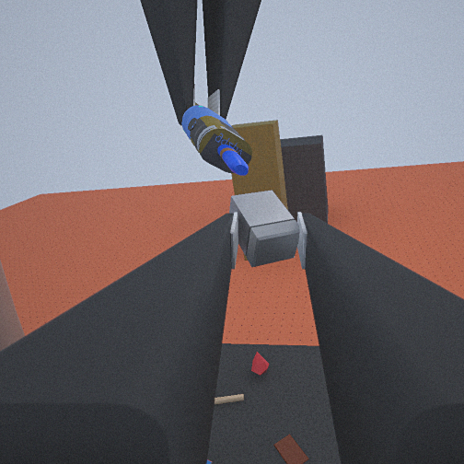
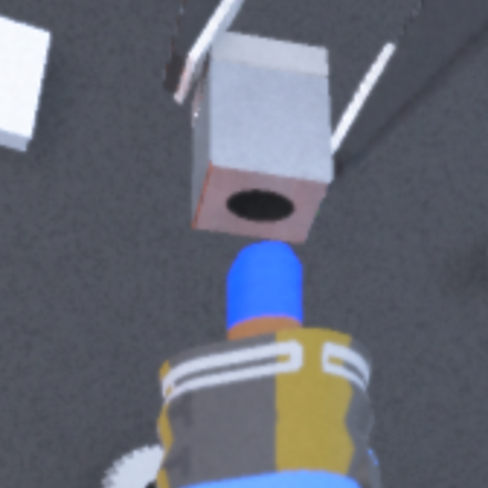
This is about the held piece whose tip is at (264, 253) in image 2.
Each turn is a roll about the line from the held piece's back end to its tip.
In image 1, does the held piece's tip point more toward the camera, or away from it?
toward

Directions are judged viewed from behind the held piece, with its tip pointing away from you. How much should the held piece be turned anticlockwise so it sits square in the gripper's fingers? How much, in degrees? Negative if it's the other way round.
-19.6

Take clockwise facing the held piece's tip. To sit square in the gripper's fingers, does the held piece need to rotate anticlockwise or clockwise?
anticlockwise
